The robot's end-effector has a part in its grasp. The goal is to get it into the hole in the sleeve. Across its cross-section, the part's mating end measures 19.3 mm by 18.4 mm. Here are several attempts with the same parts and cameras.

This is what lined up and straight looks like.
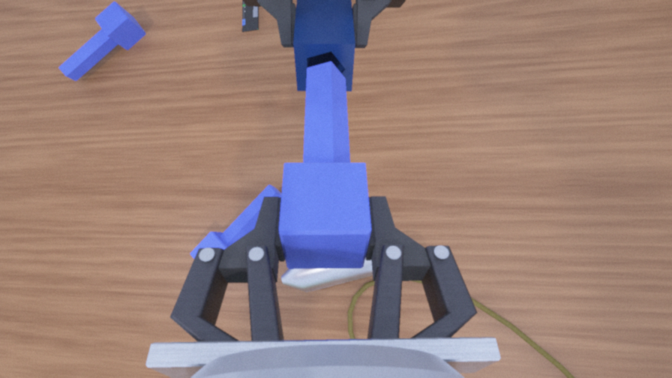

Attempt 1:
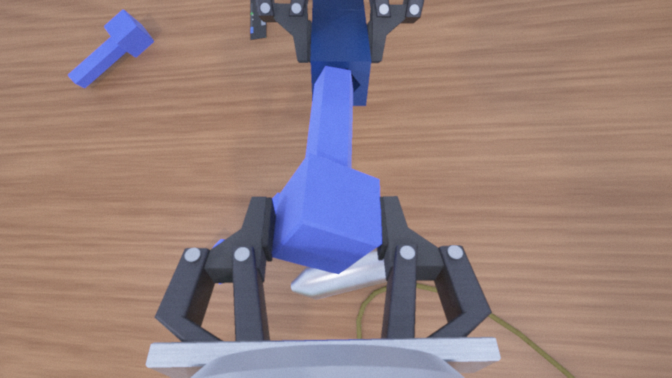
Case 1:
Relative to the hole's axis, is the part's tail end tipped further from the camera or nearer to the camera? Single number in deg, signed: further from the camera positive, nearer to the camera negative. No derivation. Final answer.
-1.9
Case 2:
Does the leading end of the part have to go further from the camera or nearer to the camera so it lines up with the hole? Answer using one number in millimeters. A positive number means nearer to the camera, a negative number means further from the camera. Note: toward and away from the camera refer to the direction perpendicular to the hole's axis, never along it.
-4.1
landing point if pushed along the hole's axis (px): (335, 78)
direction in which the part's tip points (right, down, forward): [0.04, -0.80, 0.60]
